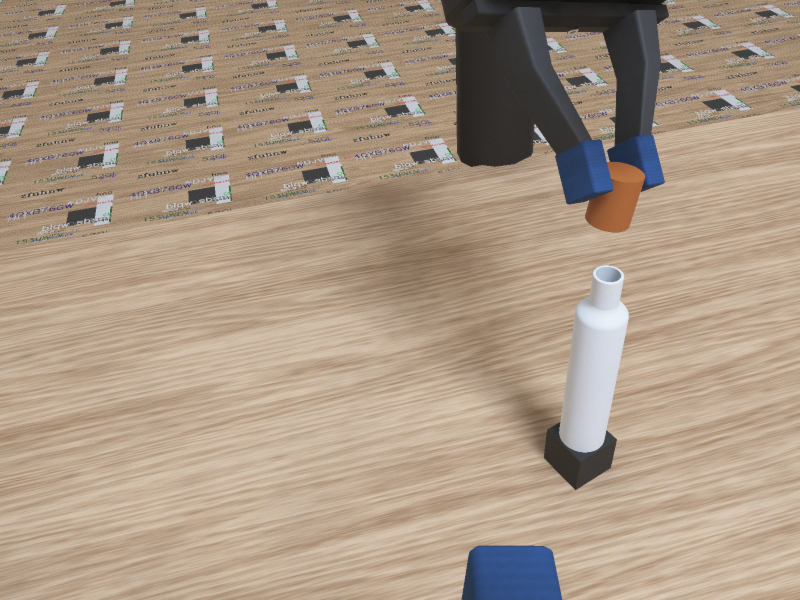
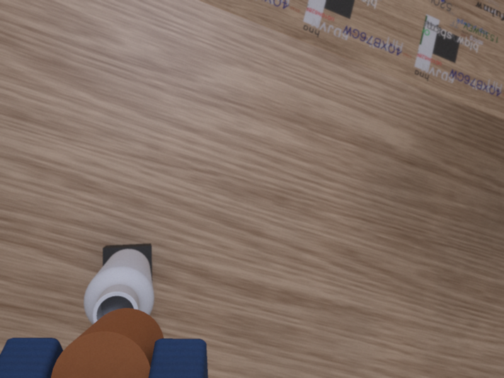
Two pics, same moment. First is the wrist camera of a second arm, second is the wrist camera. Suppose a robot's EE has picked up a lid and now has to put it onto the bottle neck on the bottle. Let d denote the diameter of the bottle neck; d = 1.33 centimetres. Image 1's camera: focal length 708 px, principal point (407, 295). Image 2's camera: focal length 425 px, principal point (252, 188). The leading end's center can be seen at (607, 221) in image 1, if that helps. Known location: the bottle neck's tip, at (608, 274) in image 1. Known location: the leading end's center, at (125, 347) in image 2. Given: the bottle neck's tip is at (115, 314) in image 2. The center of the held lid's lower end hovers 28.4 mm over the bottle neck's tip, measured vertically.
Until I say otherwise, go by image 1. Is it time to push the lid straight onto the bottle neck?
No. Tilt the lid's rear end 7 deg left and 6 deg to the near side, pivoting on its leading end. Shift the lid 4.1 mm right and 1.7 mm to the far side. Then guide it straight on.
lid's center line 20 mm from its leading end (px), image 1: (620, 177)
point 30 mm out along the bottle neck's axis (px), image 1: (618, 217)
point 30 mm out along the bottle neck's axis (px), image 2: (107, 342)
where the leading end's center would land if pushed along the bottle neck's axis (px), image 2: (129, 319)
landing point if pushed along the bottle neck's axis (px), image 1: (598, 275)
